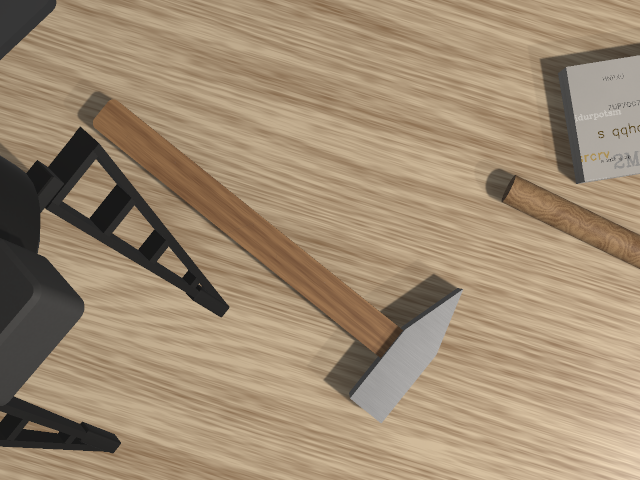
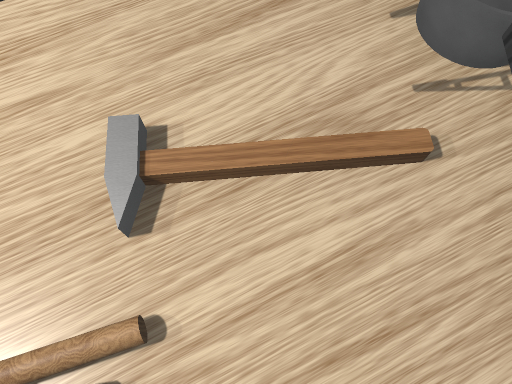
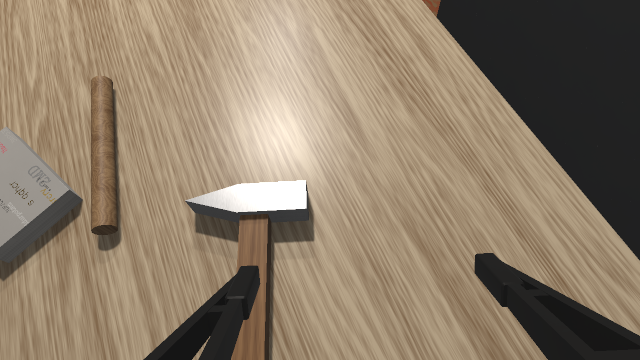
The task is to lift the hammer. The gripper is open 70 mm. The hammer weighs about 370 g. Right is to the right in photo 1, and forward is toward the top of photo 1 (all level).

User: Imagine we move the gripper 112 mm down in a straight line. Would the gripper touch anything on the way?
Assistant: No.
